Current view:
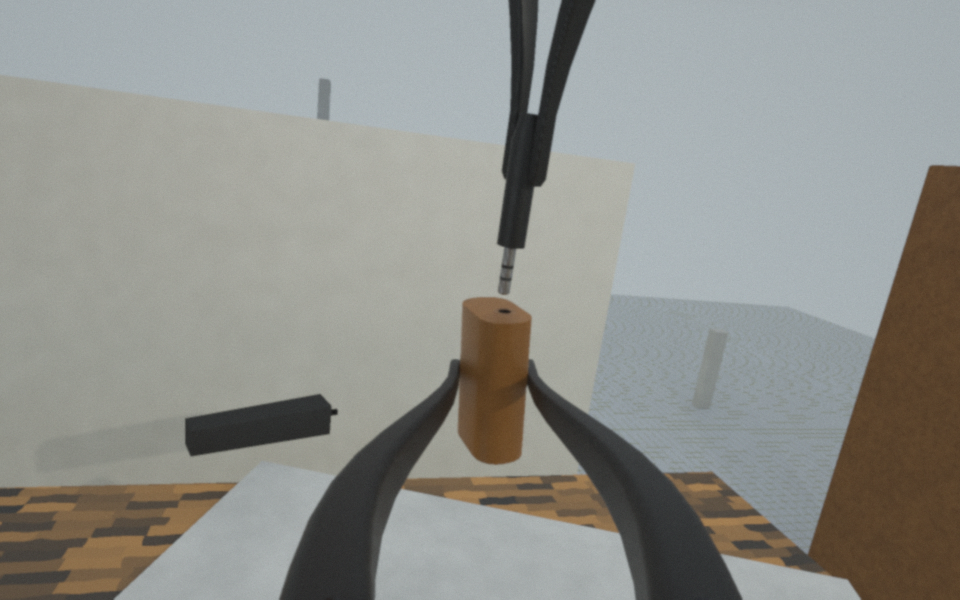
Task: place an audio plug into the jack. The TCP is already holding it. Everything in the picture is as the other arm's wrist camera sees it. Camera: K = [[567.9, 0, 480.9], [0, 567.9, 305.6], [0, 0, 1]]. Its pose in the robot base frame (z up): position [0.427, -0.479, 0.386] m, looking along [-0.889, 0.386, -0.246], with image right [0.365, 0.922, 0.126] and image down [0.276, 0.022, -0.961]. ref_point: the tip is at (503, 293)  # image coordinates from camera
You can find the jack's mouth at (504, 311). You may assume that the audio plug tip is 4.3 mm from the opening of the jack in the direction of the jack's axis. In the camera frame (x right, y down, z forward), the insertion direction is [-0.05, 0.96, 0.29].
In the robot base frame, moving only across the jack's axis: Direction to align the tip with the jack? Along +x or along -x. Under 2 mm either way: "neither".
+x
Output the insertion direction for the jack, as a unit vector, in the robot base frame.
[-0.01, 0.09, -1.00]
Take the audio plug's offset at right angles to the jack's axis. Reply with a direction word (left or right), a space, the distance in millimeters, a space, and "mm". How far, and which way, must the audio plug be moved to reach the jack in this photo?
right 0.7 mm
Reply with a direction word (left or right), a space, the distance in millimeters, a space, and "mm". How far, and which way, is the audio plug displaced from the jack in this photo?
left 0.7 mm
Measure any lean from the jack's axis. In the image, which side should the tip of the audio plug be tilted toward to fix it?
Right
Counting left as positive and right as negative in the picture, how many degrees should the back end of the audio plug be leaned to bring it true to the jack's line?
5°
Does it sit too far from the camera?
Yes.
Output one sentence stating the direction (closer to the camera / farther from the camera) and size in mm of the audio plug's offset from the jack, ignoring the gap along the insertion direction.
The audio plug is 2.9 mm farther from the camera.
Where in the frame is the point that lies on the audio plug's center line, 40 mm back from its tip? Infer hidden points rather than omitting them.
(525, 148)
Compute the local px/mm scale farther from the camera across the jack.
1.1
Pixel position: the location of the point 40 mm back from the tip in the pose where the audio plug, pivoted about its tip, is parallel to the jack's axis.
(511, 147)
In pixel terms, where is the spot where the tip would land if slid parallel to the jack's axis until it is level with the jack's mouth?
(502, 308)
